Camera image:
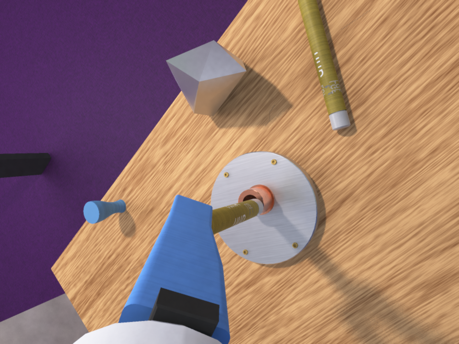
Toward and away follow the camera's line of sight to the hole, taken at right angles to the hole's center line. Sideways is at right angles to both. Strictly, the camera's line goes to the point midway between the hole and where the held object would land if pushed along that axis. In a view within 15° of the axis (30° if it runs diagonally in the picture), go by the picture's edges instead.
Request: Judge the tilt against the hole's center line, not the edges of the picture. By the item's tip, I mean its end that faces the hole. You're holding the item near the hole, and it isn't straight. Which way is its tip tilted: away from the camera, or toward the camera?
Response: away
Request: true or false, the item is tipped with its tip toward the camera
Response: false
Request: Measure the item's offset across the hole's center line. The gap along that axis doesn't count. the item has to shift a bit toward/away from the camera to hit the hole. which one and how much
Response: away, 3.6 mm
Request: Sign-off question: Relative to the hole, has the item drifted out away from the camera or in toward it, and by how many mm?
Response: In toward the camera, 3.6 mm
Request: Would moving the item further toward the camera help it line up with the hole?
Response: No
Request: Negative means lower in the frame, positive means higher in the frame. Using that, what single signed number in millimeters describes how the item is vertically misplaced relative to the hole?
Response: -4.8 mm
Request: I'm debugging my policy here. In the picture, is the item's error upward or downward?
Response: Downward
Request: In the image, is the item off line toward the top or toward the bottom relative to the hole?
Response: Toward the bottom
